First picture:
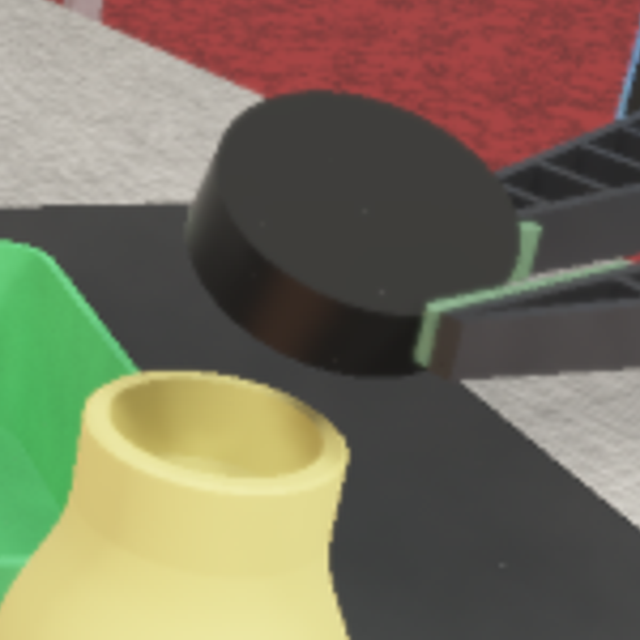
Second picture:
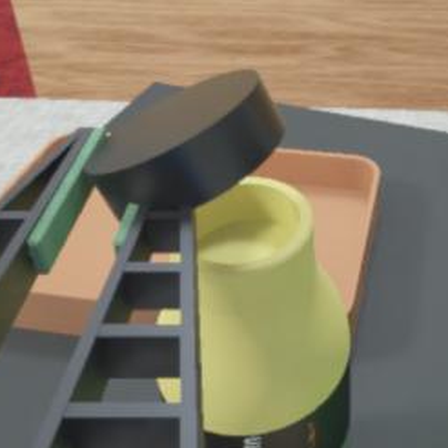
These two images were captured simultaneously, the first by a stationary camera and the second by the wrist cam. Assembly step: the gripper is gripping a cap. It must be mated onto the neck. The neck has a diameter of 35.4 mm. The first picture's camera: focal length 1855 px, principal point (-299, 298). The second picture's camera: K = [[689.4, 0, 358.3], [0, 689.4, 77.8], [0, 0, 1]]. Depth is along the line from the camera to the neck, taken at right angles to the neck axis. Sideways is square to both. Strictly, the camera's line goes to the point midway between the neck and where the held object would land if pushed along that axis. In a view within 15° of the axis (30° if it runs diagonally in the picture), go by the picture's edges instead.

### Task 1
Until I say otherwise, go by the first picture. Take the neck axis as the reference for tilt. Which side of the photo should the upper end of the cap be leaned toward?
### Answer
The left.
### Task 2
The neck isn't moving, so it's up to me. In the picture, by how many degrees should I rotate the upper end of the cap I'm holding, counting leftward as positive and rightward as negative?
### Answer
12°
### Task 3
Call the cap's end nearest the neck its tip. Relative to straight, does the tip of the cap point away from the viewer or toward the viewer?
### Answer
away
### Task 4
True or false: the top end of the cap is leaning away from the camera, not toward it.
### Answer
False
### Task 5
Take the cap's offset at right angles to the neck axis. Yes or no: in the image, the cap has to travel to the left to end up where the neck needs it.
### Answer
Yes
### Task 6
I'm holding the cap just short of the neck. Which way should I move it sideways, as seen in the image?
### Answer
Left.
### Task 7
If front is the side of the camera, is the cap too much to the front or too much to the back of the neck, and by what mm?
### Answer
Too much to the back, 5 mm.
